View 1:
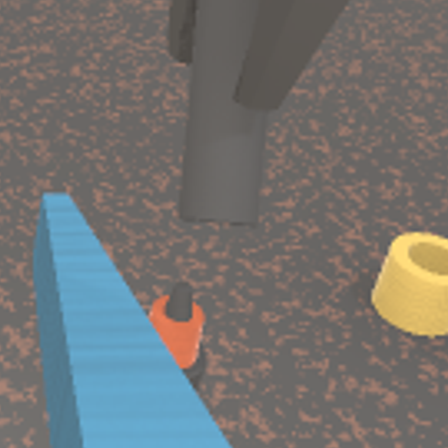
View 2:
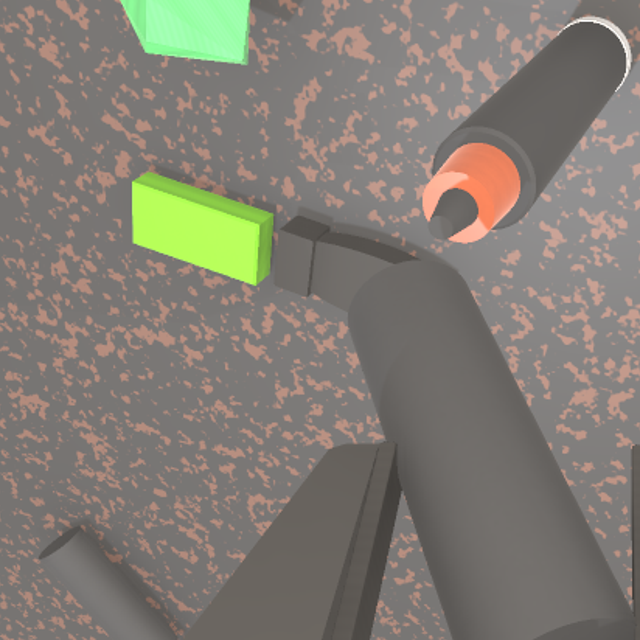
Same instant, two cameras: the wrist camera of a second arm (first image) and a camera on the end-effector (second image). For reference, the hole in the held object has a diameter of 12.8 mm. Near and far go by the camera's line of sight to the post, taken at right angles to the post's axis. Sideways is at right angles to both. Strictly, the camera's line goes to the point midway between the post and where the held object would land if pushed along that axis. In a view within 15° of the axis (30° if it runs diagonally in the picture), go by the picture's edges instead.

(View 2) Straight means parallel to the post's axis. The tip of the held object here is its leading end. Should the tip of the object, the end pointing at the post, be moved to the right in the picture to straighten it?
Yes
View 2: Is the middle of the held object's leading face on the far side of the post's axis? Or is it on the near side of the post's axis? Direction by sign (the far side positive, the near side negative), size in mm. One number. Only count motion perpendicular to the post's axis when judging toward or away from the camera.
2
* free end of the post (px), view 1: (184, 287)
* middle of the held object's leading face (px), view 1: (217, 222)
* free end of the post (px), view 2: (440, 228)
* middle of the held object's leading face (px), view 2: (410, 310)
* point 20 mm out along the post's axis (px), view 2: (377, 298)
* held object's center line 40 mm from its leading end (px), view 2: (519, 571)
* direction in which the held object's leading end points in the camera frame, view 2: [-0.36, -0.60, 0.71]
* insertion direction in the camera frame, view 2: [0.25, -0.48, 0.84]
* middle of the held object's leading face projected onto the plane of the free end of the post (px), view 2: (452, 258)
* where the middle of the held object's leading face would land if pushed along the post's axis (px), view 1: (201, 280)
